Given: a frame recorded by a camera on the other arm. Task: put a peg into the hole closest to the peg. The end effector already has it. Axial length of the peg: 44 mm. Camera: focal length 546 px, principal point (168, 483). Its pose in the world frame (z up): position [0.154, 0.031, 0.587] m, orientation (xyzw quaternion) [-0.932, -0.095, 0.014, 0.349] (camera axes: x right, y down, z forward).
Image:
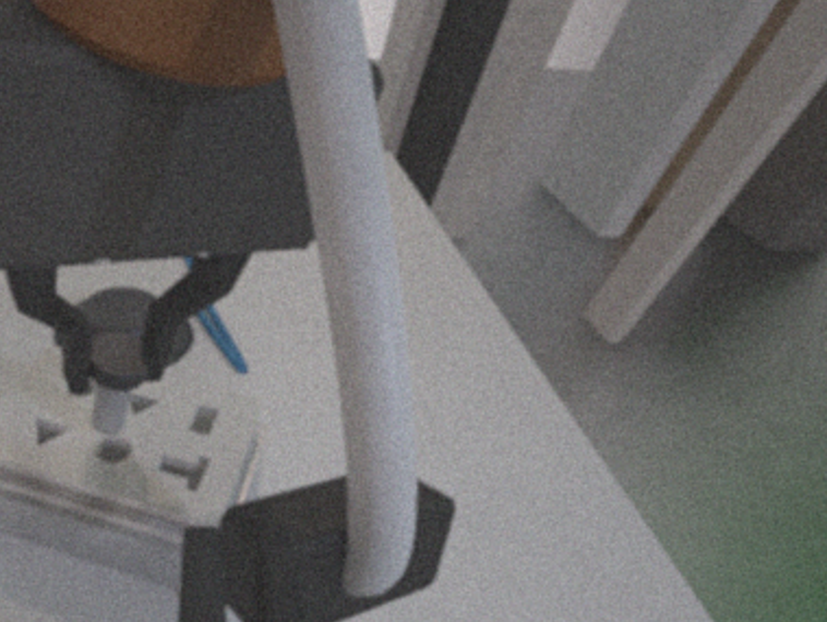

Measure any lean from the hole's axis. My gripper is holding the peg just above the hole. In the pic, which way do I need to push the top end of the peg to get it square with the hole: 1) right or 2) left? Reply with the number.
2
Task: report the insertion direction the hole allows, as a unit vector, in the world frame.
[0.00, 0.00, -1.00]
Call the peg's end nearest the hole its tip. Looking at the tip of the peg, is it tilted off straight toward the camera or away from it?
Away
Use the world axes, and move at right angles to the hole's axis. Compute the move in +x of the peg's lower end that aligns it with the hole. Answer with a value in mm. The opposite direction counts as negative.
3.4
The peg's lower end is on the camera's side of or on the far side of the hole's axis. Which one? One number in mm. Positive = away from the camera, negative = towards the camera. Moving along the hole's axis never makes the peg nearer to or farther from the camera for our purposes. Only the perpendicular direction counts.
5.4
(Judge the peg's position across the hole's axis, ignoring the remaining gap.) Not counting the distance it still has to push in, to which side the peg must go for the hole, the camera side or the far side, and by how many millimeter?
To the camera side, 5.4 mm.
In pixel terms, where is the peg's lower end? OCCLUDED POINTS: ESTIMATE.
(107, 425)
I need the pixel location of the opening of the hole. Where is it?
(113, 448)
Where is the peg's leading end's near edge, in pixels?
(108, 434)
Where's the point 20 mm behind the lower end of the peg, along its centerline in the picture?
(112, 395)
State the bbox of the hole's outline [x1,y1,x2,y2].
[96, 436, 130, 461]
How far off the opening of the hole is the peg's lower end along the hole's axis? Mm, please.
10.2 mm
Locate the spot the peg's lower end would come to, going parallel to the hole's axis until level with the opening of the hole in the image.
(108, 441)
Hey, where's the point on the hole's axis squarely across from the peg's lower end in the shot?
(112, 433)
